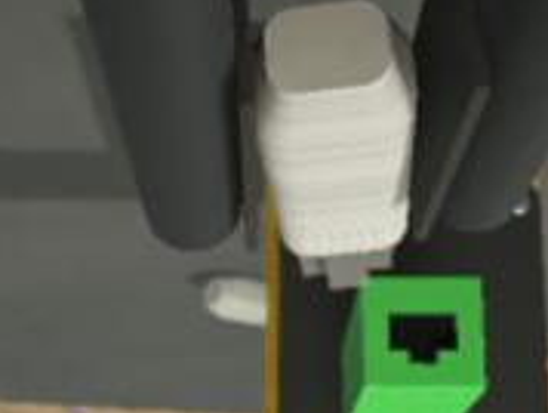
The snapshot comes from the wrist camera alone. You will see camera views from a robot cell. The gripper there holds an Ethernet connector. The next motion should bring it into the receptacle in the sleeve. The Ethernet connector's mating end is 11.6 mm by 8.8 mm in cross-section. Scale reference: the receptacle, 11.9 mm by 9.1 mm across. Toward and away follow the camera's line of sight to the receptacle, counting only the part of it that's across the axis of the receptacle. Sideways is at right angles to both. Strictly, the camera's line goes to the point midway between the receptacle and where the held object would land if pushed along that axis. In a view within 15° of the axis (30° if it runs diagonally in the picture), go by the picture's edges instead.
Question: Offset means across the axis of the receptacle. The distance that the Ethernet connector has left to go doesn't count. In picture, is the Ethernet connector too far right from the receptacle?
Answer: No

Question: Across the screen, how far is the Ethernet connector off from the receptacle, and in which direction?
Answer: 15 mm to the left

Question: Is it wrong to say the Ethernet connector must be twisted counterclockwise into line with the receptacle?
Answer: Yes

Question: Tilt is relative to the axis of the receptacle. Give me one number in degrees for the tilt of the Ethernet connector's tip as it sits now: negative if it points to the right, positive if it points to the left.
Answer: -5°

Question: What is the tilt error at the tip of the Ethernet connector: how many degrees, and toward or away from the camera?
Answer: 4° away from the camera

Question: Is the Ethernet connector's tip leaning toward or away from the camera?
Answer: It's leaning away from the camera.
